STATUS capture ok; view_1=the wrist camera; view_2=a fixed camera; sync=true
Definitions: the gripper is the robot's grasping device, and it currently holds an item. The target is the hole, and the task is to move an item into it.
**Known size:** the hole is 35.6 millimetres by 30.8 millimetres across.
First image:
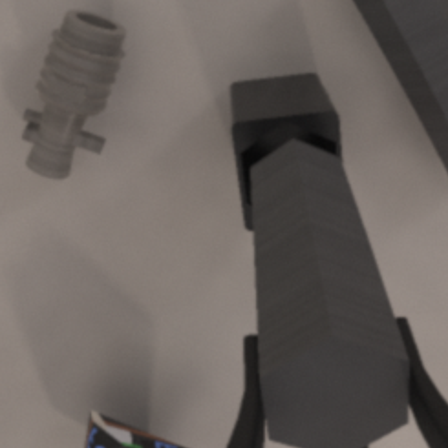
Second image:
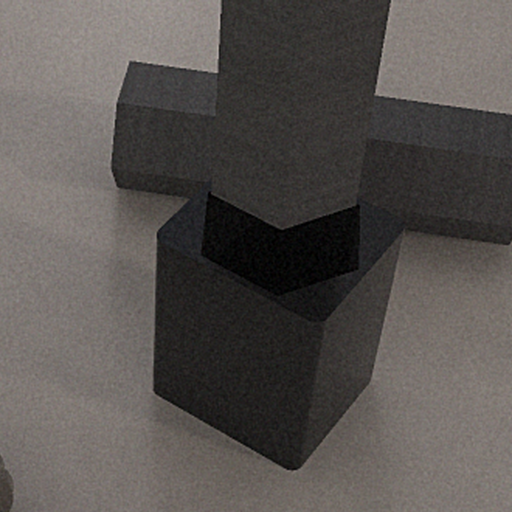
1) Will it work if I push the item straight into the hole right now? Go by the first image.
Yes. It's lined up and straight, so slide it straight in.
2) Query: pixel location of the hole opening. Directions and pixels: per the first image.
[290, 173]
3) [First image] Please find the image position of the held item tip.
[297, 186]
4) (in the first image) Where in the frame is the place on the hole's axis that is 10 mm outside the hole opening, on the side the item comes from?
[293, 185]
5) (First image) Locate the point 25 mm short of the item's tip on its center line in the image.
[304, 223]
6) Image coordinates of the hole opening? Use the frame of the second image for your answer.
[281, 229]
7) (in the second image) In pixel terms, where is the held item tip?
[285, 170]
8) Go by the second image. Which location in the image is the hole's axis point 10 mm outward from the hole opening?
[286, 192]
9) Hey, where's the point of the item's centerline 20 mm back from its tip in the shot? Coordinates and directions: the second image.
[294, 87]
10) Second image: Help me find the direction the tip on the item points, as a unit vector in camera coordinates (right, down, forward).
[-0.03, 0.58, 0.82]
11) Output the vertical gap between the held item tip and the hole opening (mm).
14.1
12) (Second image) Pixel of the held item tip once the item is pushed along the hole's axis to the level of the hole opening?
[278, 223]
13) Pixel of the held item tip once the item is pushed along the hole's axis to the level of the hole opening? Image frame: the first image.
[293, 168]
